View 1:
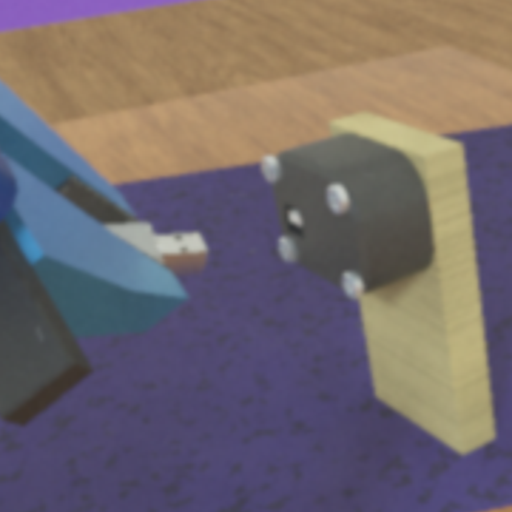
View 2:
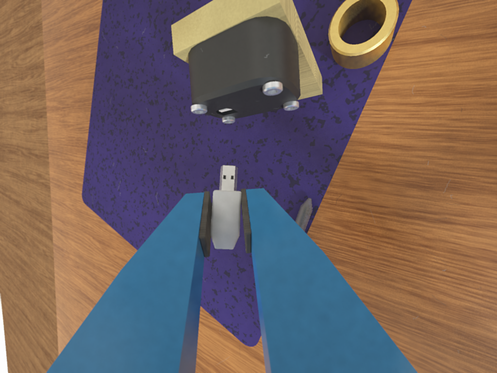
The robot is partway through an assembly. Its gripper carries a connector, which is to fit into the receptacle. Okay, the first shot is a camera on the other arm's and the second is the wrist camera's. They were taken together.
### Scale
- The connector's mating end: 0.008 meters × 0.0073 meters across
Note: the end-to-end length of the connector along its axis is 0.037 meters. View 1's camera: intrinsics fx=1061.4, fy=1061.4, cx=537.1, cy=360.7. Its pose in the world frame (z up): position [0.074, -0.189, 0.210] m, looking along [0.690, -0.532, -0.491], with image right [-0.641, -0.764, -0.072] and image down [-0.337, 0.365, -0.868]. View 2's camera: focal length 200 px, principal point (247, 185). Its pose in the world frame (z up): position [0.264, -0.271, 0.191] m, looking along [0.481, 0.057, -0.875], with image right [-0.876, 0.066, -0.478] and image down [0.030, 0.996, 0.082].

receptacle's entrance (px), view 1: (293, 220)
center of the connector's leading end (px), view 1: (200, 252)
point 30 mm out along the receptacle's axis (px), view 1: (184, 256)
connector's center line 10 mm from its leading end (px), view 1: (160, 255)
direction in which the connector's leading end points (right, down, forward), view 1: [0.75, -0.14, 0.64]
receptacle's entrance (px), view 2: (226, 111)
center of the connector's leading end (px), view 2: (229, 167)
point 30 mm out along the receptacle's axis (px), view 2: (230, 176)
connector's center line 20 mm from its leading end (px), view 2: (226, 209)
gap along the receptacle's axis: 0.026 m
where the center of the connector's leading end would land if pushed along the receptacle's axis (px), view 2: (225, 112)
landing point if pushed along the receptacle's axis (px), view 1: (292, 221)
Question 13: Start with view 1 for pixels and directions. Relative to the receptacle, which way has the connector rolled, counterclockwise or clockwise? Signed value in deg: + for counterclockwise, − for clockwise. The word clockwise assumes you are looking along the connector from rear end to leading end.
-32
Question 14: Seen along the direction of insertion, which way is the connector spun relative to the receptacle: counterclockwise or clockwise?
It's spun clockwise.
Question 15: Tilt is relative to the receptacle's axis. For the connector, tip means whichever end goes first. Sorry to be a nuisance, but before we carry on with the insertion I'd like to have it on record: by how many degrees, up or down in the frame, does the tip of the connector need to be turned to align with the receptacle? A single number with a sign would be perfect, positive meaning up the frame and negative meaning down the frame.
+13°
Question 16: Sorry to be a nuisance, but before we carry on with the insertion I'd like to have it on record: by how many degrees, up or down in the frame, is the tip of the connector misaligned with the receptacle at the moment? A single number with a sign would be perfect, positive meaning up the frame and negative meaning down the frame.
-13°
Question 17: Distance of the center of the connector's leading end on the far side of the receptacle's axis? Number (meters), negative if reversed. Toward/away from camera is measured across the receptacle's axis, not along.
0.001
